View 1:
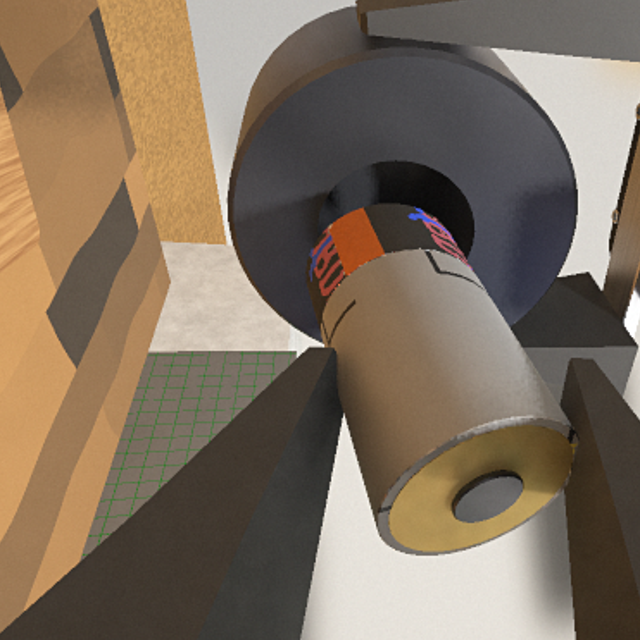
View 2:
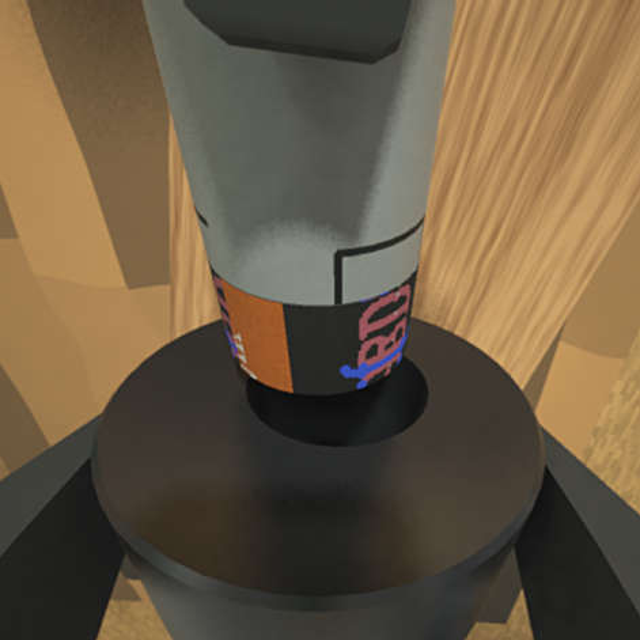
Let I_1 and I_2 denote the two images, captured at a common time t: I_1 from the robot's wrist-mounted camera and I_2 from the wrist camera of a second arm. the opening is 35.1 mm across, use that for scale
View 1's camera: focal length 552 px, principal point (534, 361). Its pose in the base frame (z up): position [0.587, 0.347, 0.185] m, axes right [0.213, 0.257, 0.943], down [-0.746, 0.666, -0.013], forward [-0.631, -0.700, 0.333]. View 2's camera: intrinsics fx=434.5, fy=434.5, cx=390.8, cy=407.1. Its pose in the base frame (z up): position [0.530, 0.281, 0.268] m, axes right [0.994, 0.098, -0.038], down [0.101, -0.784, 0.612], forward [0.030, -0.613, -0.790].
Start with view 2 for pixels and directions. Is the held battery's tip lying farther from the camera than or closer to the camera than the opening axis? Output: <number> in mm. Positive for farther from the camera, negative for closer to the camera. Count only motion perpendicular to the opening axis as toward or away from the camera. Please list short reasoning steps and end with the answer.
View 2: tip at (320, 332), opening at (339, 383)
View 1: tip at (385, 271), opening at (399, 235)
Let g be the gap along the axis, d the offset away from view 2's camera, and s the offset to the right in view 2
s ≈ -3.7 mm
In view 2 it looks 9.4 mm out along the axis: 0.8 g + 0.6 d + 0.02 s = 9.4
In view 1 it looks -4.8 mm across the axis (right is positive): -0.99 d + 0.11 s = -4.8
Solving: g = 8.5 mm, d = 4.4 mm
Answer: +4.4
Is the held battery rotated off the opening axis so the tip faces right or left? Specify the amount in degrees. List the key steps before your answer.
Tip at (320, 332)
30 mm back along its center line: (312, 161)
If it were straight, that would be at (319, 152)
The difference has a component of 5.9 px left
At about 7.18 px/mm, that's 5.9 / 7.18 = 0.8 mm
Its back end leans asin(0.8 / 30) = 2° that way, so its tip points right
Answer: Right, 2°
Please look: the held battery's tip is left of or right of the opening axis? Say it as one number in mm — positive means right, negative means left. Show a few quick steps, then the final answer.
Tip at (320, 332), opening at (339, 383)
Gap along the axis ≈ 8.5 mm
Pushed straight in, it lands at (320, 369)
Its miss has a component of 19.0 px left
Scale that way ≈ 5.08 px/mm
Offset = 19.0 / 5.08 = 3.7 mm
Answer: -3.7
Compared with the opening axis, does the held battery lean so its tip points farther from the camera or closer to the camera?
Farther
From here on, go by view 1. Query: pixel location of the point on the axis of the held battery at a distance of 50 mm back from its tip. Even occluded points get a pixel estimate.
(462, 439)
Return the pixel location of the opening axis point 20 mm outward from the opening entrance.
(410, 284)
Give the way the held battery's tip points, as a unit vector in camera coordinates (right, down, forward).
[-0.42, -0.66, 0.62]
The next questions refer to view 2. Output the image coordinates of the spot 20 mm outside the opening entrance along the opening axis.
(342, 286)
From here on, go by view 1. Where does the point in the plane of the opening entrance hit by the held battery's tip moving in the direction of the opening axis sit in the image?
(381, 251)
